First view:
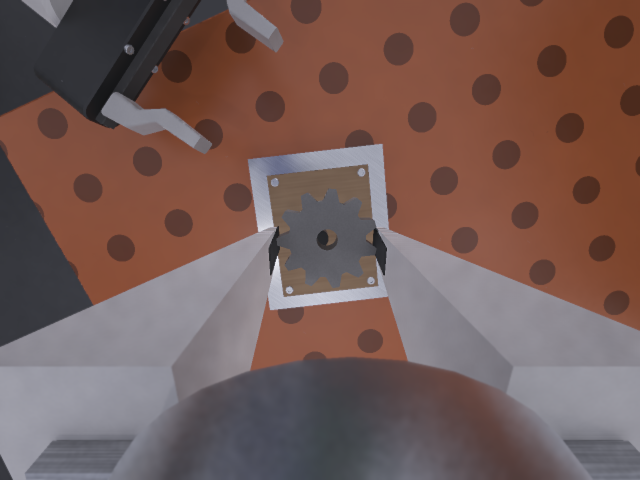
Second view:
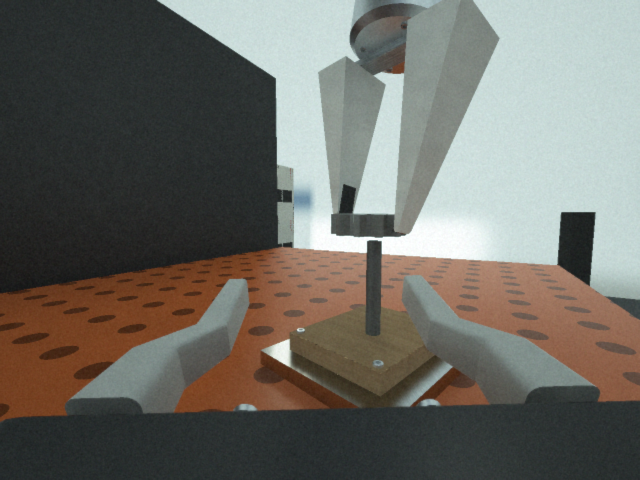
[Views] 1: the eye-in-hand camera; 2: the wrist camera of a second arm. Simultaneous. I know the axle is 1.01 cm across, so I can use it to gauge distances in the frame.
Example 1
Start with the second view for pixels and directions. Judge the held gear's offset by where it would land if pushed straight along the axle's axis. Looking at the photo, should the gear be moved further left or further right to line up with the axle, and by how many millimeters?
Further right, 4.4 mm
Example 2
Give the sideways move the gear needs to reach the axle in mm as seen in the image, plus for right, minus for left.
+4.4 mm
